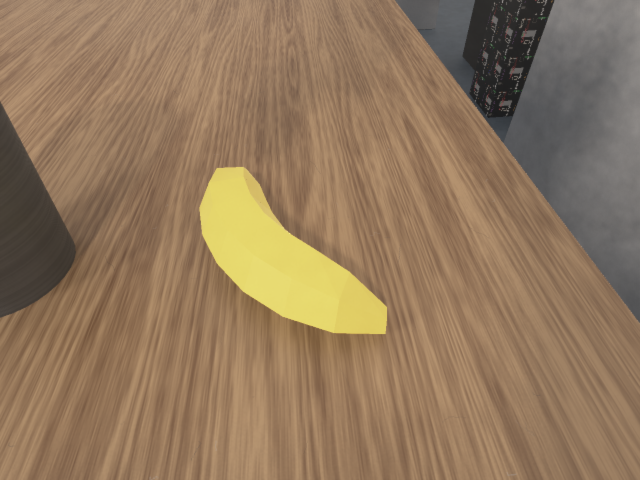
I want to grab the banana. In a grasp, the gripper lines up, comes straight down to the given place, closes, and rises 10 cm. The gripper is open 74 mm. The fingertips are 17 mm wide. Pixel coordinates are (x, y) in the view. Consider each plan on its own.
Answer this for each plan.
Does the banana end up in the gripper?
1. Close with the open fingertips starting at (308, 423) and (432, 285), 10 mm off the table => No.
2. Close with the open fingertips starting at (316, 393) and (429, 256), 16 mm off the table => No.
